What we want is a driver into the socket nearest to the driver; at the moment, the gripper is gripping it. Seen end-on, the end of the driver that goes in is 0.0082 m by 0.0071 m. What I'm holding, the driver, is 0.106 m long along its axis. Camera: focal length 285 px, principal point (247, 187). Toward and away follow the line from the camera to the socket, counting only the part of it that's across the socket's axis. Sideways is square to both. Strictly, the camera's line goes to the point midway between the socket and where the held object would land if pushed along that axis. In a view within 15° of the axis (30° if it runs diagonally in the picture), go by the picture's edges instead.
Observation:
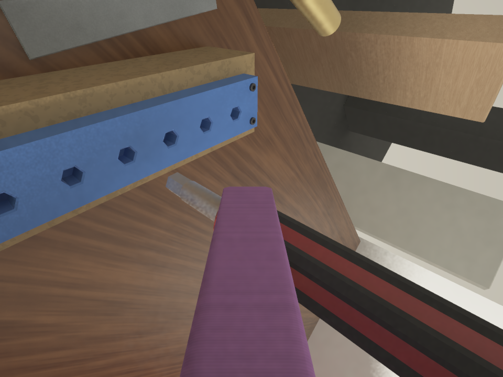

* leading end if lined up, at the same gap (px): (175, 184)
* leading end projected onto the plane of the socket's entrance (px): (126, 153)

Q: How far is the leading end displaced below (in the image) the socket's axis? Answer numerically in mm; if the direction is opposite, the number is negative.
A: -1

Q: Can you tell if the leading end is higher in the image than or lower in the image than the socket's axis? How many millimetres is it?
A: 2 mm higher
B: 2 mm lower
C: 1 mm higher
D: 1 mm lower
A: C

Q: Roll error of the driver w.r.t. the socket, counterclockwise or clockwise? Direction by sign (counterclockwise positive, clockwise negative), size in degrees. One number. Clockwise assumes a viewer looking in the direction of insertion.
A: 1

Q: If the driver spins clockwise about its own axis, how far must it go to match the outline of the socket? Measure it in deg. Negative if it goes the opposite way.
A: 1
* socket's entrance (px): (127, 155)
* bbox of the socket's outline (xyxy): [118, 147, 135, 164]
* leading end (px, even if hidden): (174, 181)
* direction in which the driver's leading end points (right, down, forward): [-0.72, -0.36, 0.60]
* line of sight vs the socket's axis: 34°
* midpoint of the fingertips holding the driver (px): (247, 219)

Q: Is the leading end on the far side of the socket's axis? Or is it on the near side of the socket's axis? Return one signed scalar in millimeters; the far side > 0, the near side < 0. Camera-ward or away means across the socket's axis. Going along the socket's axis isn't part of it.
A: -1

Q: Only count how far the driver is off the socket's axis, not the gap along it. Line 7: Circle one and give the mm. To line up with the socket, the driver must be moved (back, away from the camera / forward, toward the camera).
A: Back, away from the camera, 1 mm

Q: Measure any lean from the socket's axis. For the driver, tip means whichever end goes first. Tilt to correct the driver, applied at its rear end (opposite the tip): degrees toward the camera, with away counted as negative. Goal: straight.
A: -3°

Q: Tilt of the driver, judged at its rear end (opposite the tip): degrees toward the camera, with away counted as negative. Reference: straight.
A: 3°
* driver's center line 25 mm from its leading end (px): (215, 207)
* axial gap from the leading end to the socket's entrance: 36 mm
